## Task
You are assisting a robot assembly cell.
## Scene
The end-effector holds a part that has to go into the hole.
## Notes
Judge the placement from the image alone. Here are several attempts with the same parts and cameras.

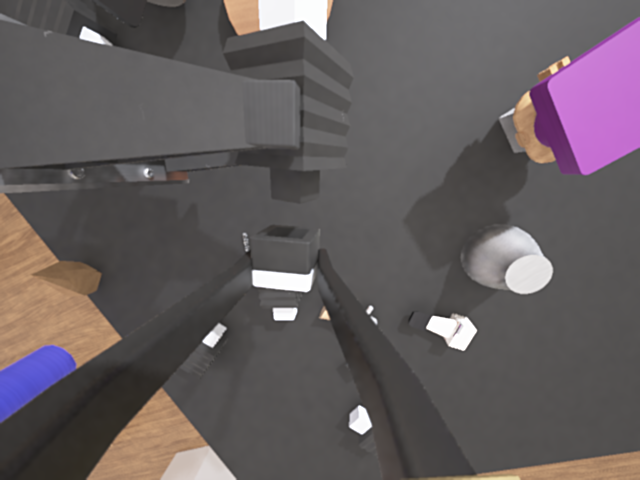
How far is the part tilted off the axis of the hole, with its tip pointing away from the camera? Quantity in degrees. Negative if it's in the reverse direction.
4

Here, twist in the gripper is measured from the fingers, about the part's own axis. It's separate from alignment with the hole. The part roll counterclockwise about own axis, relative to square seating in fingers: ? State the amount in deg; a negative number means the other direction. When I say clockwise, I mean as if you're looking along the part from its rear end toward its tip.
-20

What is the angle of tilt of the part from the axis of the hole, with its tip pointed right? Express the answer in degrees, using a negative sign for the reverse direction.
1

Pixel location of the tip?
(295, 199)

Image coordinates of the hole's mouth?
(288, 232)

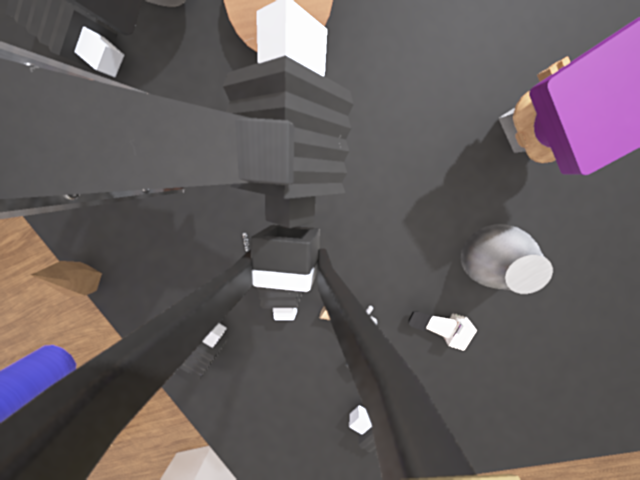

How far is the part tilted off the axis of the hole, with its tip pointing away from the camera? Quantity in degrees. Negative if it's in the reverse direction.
2

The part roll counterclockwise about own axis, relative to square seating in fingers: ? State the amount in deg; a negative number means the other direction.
-31

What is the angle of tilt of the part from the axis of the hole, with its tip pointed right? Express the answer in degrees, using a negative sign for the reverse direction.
-1

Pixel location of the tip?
(290, 221)

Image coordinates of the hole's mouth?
(288, 232)

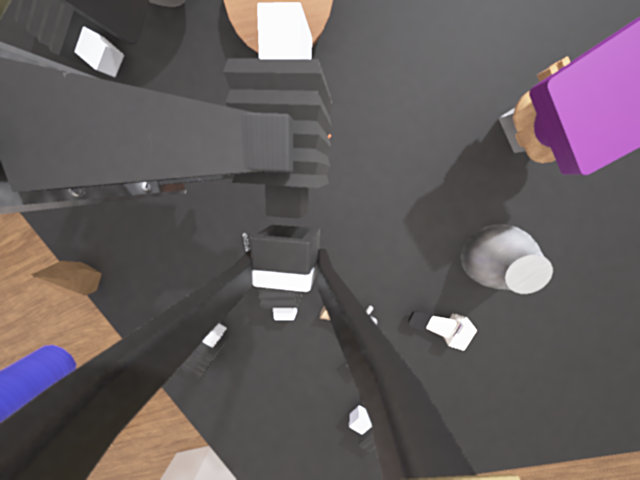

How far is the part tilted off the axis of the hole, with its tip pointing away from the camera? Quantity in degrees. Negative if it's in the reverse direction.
0

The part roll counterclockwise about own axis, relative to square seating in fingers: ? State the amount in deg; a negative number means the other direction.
0

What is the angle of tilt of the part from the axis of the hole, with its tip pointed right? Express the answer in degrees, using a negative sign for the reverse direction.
0

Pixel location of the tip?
(288, 214)

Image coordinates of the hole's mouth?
(288, 232)

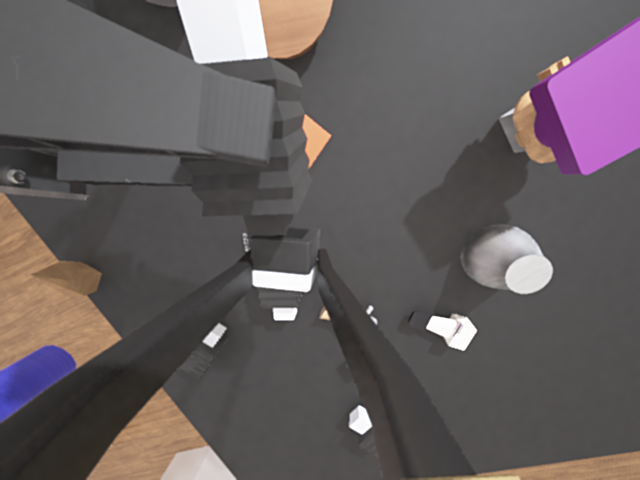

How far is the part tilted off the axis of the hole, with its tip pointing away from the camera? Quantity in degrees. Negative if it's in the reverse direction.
13

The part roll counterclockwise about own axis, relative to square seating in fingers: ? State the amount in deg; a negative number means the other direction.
-16

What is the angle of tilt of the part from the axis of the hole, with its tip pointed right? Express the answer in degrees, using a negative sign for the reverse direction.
9

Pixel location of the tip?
(272, 226)

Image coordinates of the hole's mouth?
(288, 232)
